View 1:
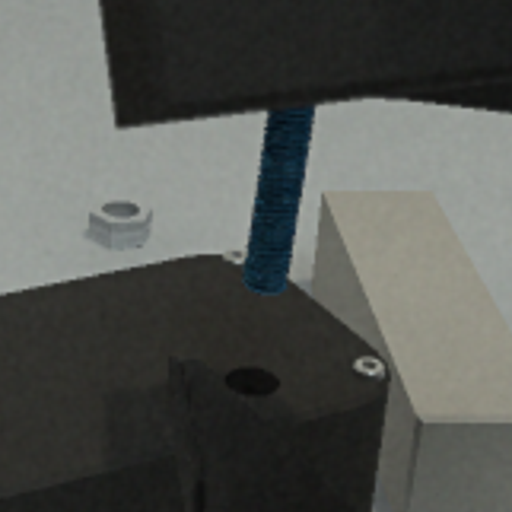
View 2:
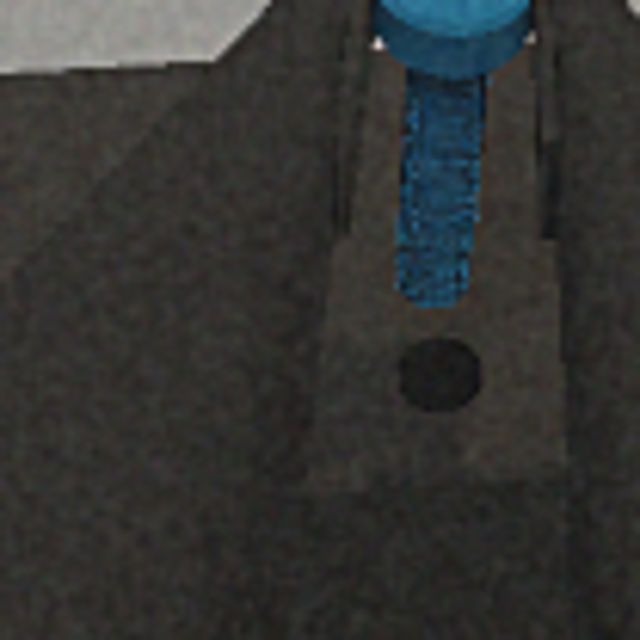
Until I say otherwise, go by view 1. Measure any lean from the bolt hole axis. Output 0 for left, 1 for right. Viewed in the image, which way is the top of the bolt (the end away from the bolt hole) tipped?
1

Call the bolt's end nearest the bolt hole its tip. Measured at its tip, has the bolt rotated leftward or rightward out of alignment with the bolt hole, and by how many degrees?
Leftward, 3.0°

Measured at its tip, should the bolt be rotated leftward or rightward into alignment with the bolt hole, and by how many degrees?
Rightward, 3.0°

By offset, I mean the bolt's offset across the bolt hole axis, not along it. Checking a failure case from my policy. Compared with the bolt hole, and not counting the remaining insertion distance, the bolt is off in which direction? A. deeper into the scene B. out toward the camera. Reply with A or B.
B

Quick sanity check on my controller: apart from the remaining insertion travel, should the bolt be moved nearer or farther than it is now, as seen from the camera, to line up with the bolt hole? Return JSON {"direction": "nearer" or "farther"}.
{"direction": "farther"}

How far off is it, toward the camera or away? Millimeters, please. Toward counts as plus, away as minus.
+1.6 mm
